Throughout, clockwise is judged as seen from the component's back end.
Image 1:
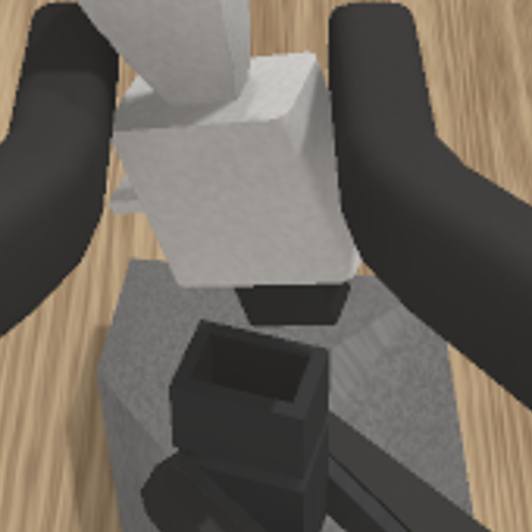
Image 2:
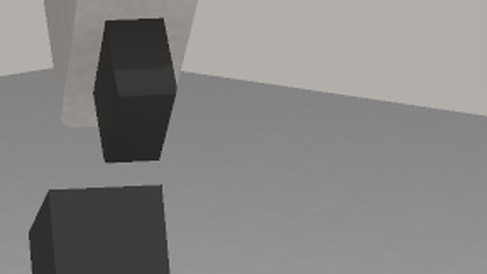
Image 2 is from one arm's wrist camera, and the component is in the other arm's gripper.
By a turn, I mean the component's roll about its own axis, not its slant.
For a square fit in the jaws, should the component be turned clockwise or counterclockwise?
Counterclockwise

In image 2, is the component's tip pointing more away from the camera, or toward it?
Toward
